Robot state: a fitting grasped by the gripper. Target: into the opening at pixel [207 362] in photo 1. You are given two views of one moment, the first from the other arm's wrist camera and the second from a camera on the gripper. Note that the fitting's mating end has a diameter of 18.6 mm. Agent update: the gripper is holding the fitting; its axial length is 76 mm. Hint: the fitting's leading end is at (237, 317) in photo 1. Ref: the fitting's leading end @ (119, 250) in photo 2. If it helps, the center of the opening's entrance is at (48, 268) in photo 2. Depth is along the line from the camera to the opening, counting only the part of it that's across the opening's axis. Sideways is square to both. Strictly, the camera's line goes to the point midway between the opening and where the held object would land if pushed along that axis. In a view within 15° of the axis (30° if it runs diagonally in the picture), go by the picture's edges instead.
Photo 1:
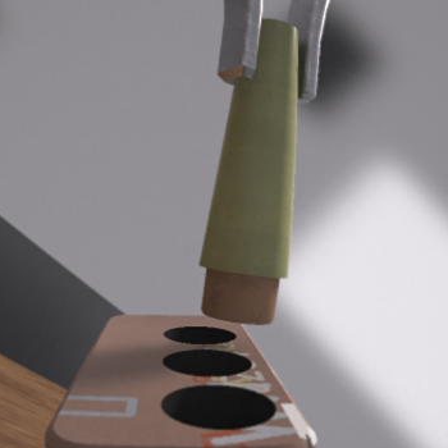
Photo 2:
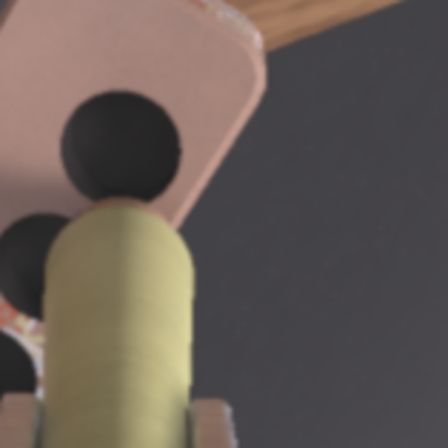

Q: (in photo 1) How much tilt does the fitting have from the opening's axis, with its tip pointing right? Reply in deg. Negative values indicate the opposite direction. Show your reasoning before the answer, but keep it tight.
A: Tip at (237, 317)
50 mm back along its center line: (262, 120)
If it were straight, that would be at (243, 116)
The difference has a component of 19.2 px right
At about 4.04 px/mm, that's 19.2 / 4.04 = 4.8 mm
Its rear end leans asin(4.8 / 50) = 6° that way, so its tip points left
Final answer: -6

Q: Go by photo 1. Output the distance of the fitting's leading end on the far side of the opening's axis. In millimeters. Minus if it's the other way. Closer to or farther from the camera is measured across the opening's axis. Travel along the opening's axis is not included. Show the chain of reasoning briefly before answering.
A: Photo 1: tip at (237, 317), opening at (207, 362)
Photo 2: tip at (119, 250), opening at (48, 268)
Let g be the gap along the axis, d the offset away from photo 1's camera, and s the offset to the right in photo 1
s ≈ 6.6 mm
In photo 1 it looks 11.5 mm out along the axis: 0.95 g + 0.3 d - 0.01 s = 11.5
In photo 2 it looks -8.1 mm out along the axis: 0.38 g - 0.91 d + 0.16 s = -8.1
Solving: g = 7.9 mm, d = 13.4 mm
Final answer: 13.4

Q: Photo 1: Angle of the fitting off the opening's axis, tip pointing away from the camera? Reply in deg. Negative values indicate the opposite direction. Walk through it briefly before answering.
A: If it were straight, the fitting would be seen about 78° from end-on
It's seen about 81° from end-on
Its rear end leans 81 - 78 = 3° away from the camera, so its tip points toward the camera
Final answer: -3

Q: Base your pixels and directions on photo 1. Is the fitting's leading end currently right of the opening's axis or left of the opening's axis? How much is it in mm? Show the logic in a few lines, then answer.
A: Tip at (237, 317), opening at (207, 362)
Gap along the axis ≈ 7.9 mm
Pushed straight in, it lands at (235, 347)
Its miss has a component of 27.3 px right
Scale that way ≈ 4.14 px/mm
Offset = 27.3 / 4.14 = 6.6 mm
Final answer: right, 6.6 mm
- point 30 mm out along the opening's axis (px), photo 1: (211, 228)
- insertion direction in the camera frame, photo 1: [-0.02, 0.98, 0.21]
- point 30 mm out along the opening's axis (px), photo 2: (11, 337)
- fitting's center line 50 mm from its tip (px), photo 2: (115, 394)
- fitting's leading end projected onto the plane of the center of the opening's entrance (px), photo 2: (125, 235)

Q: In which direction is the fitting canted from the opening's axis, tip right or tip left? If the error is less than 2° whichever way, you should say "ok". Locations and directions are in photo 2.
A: left

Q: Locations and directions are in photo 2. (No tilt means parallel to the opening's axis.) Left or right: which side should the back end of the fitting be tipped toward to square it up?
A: Left

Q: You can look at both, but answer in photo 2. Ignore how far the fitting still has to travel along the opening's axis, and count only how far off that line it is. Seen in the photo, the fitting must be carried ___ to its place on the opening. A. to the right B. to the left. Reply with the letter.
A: B
